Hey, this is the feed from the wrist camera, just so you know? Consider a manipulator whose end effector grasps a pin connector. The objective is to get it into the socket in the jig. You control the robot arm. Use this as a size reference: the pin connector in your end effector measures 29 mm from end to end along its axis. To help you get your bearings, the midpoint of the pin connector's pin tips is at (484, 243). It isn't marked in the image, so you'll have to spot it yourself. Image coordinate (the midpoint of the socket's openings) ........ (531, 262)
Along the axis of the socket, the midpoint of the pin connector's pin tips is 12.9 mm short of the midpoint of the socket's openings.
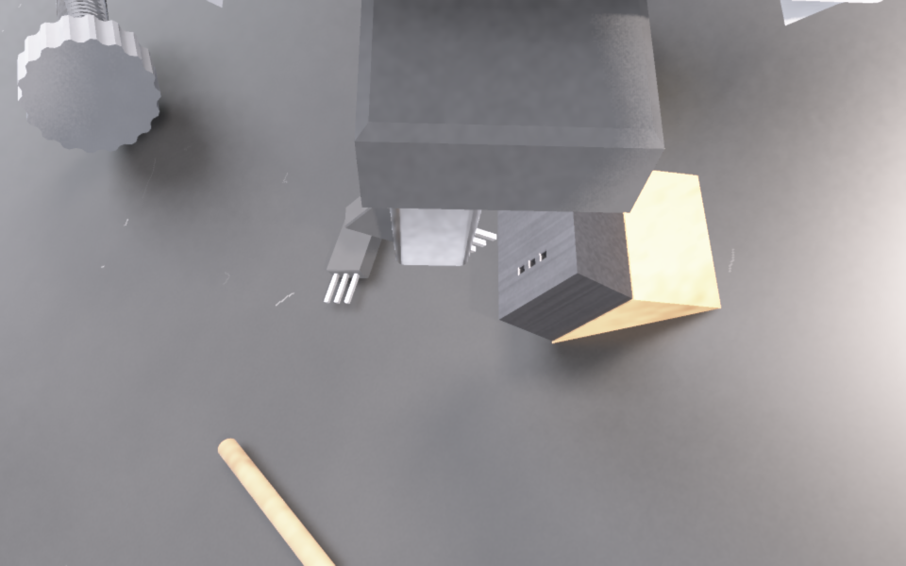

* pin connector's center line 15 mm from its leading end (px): (423, 225)
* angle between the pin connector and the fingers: 58 deg
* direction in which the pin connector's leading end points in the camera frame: [0.82, 0.22, 0.53]
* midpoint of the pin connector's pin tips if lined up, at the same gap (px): (484, 240)
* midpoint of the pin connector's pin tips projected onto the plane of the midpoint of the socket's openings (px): (531, 265)
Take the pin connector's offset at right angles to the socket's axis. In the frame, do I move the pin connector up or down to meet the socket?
up
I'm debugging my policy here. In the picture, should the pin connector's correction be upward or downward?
Upward
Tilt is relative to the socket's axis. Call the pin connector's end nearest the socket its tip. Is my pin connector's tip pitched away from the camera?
Yes.
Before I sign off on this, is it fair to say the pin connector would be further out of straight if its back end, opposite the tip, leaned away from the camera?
No
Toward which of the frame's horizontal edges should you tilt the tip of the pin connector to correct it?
Toward the bottom edge
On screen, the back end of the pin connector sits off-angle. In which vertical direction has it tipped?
Down
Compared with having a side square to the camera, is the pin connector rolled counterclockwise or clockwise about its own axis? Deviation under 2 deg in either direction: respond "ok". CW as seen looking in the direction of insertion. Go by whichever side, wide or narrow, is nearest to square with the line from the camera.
counterclockwise
